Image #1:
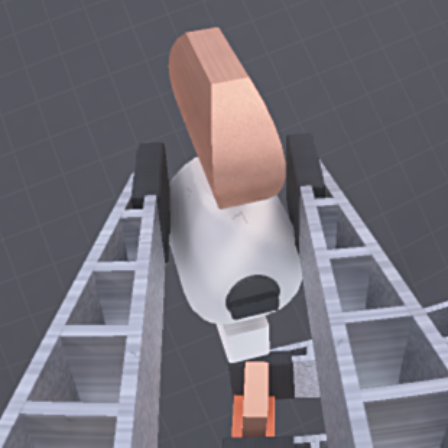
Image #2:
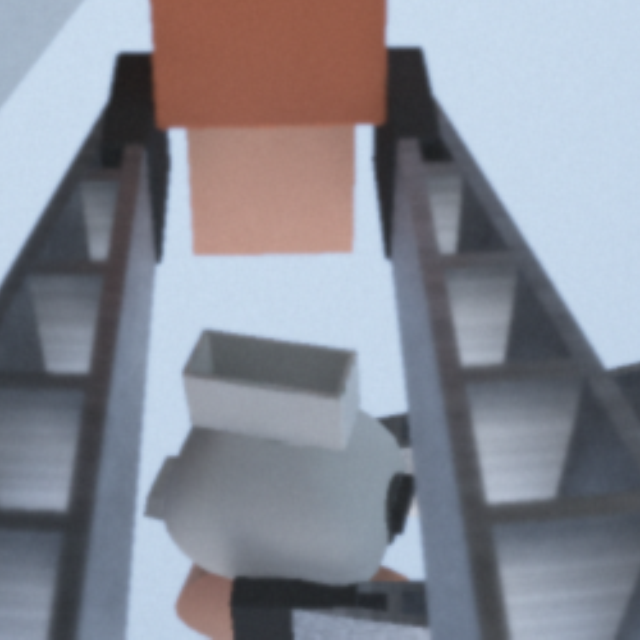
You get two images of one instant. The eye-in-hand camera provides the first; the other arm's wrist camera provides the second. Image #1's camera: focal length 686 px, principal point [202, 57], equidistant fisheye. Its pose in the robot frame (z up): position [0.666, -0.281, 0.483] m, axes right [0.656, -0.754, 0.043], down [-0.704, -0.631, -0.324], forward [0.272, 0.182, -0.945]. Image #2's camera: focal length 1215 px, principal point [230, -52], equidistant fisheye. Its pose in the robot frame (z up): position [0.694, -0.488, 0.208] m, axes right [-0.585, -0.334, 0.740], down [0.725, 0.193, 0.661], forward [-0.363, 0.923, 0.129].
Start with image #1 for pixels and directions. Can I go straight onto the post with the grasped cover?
No. Swing the grasped cover's back end 4° right and 4° away from the camera, pivoting on its leading end. Roll it 17° clockwise, as seen from its back end. Move the grasped cover 6.7 mm right and 0.8 mm towards the camera. Then push it straight on.
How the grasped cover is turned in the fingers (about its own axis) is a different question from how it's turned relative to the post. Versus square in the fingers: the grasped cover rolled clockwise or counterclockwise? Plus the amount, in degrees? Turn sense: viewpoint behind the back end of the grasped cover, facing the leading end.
13° counterclockwise
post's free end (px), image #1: [256, 388]
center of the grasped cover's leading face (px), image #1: [237, 324]
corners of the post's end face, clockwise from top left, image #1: [245, 361], [268, 362], [267, 417], [243, 416]
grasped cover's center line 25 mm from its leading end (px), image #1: [232, 265]
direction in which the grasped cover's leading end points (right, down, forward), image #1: [0.08, 0.88, 0.47]
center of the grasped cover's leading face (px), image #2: [269, 362]
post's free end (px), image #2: [272, 240]
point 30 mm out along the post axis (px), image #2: [275, 392]
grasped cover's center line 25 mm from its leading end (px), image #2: [281, 460]
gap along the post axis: 29.3 mm
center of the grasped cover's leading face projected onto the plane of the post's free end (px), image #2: [266, 214]
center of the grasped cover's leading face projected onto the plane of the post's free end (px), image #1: [235, 385]
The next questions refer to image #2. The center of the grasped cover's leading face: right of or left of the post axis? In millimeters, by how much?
0.8 mm left
